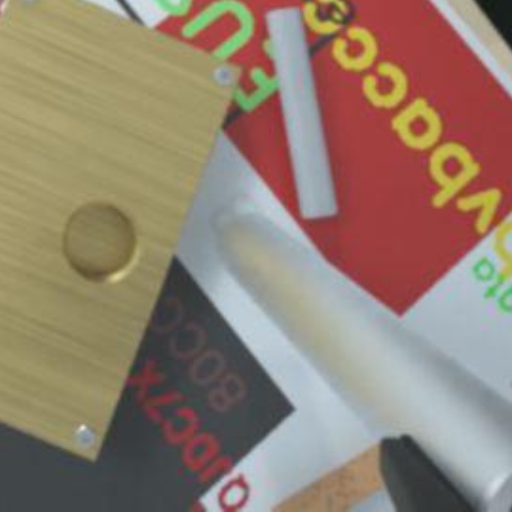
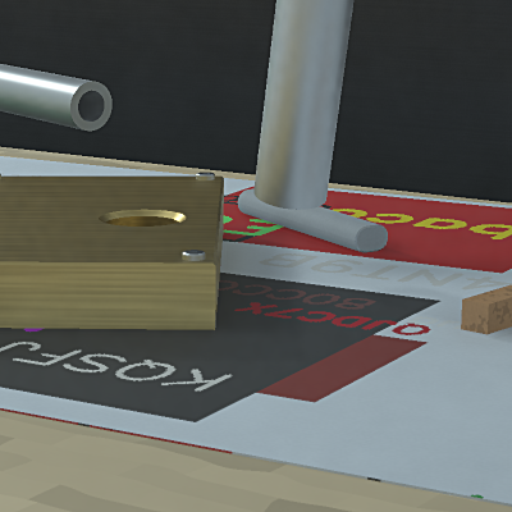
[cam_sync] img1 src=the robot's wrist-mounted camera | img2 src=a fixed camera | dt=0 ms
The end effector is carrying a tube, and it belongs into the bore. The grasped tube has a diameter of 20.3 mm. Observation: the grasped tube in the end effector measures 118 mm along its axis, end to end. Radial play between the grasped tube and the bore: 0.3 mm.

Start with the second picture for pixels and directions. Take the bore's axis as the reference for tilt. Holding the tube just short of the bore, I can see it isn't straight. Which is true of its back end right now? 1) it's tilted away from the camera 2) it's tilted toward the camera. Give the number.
2
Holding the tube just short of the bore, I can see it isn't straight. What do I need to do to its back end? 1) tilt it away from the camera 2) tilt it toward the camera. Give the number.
1
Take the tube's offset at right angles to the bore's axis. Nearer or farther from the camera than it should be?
farther
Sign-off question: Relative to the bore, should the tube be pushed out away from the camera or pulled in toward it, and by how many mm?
In toward the camera, 14.9 mm
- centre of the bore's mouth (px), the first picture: (102, 241)
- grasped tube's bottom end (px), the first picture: (249, 246)
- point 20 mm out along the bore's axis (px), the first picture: (113, 247)
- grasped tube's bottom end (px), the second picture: (290, 194)
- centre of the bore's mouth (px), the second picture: (142, 217)
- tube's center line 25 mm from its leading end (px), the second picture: (300, 110)
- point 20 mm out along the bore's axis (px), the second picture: (142, 145)
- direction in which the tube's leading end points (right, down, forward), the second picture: [-0.05, 0.88, 0.48]
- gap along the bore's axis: 3.5 mm
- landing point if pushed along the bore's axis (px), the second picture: (289, 207)
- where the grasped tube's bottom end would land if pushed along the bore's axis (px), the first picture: (245, 245)
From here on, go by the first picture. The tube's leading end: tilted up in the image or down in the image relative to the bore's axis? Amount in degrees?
13 deg up
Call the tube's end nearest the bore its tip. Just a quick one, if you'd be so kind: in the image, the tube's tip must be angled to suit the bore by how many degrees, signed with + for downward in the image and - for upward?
+13°
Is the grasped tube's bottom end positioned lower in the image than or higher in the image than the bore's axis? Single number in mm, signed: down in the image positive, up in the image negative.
+1.4
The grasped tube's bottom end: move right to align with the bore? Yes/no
no
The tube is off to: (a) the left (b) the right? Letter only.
b
